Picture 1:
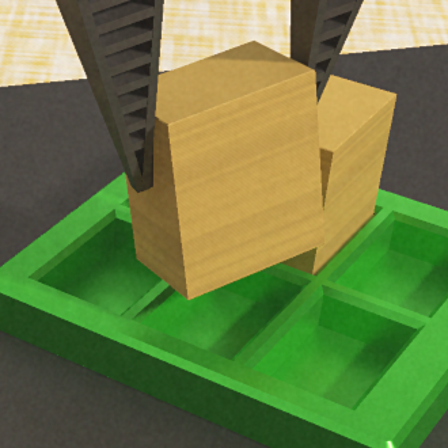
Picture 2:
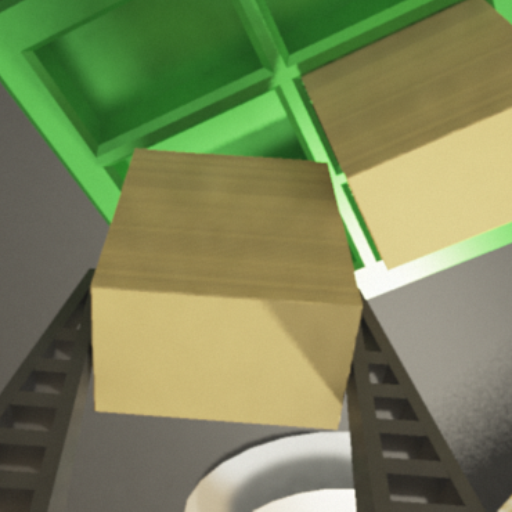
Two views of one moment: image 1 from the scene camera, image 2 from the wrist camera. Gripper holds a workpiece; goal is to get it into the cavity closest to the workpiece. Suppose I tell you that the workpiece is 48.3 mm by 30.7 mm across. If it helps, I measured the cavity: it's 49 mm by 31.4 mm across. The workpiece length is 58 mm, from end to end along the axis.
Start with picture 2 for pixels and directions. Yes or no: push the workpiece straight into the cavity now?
No. Swing the workpiece's tail end 7 degrees right and 9 degrees to the far side, pivoting on its leading end. Turn it 29 degrees counterclockwise, as seen from its tail end. Move the workpiece 1.1 mm left and 0.9 mm to the far side. Then guide it straight in.
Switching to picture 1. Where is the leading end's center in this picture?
[229, 252]
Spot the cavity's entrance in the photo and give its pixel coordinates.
[223, 299]
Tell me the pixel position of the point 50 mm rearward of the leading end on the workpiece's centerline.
[215, 104]
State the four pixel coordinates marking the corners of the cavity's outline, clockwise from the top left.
[139, 318], [216, 249], [303, 281], [230, 355]
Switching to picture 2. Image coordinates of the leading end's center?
[227, 207]
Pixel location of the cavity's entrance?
[216, 174]
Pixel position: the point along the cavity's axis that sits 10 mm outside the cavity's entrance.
[220, 195]
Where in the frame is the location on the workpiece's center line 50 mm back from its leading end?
[221, 335]
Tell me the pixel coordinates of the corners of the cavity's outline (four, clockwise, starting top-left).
[112, 169], [275, 93], [316, 178], [165, 244]
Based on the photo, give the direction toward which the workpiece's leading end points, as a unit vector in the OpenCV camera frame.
[0.05, -0.47, 0.88]
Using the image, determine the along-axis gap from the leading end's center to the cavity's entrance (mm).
16.9 mm
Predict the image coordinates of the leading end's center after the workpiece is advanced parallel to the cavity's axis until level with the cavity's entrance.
[220, 170]
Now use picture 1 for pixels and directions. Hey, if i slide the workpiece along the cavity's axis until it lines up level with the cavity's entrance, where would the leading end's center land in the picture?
[223, 297]
